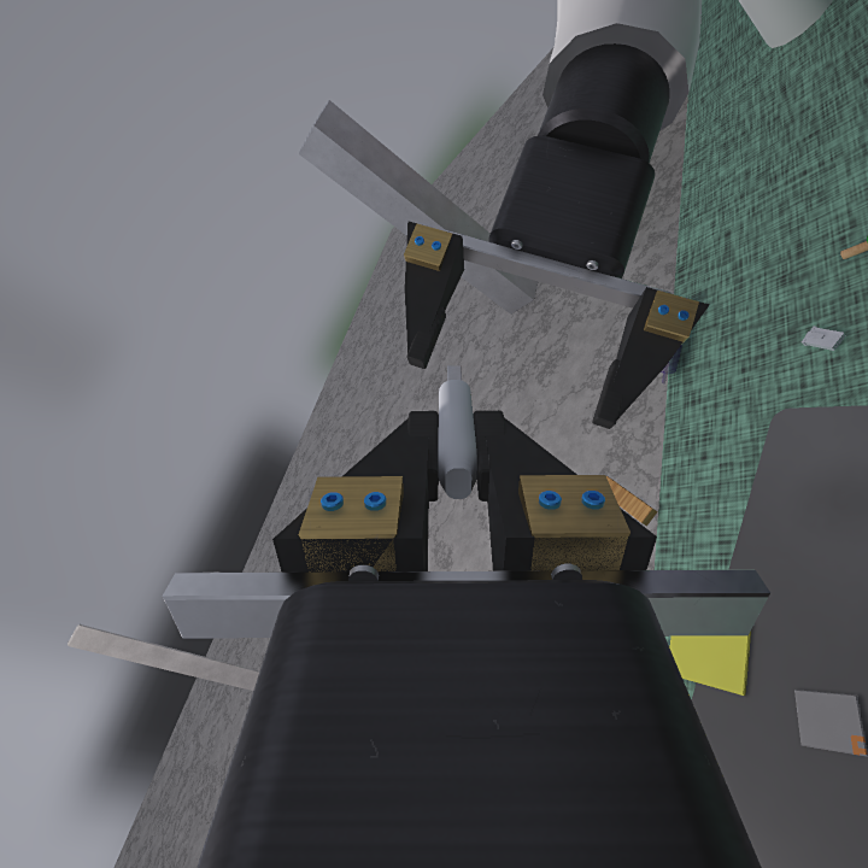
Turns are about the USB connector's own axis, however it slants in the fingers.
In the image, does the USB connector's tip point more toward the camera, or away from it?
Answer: away

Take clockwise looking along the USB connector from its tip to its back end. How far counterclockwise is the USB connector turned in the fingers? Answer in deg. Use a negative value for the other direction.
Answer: 0
